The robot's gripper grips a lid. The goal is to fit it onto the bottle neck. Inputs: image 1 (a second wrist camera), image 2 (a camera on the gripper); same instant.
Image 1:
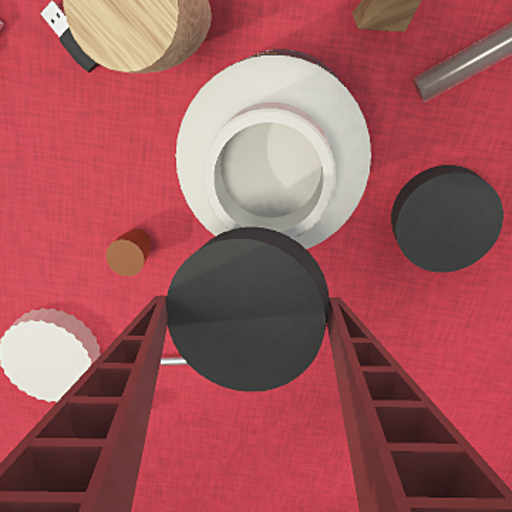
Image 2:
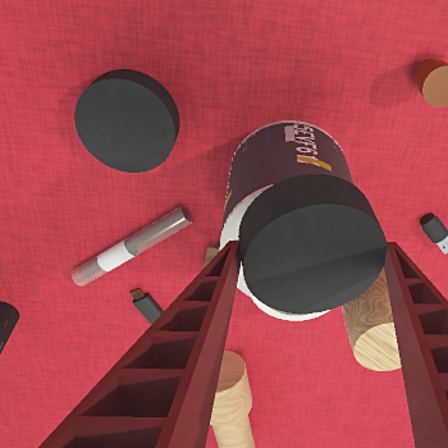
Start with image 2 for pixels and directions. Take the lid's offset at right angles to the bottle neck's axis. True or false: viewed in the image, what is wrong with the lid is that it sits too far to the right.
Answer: True
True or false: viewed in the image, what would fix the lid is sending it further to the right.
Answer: False
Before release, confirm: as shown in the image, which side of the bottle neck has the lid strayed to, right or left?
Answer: Right
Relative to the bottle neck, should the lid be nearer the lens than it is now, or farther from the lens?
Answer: Farther
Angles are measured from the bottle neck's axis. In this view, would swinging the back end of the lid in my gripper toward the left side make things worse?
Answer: No
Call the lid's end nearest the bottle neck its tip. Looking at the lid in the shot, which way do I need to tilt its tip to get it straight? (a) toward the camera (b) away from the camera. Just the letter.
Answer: b
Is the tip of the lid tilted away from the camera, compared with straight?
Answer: No
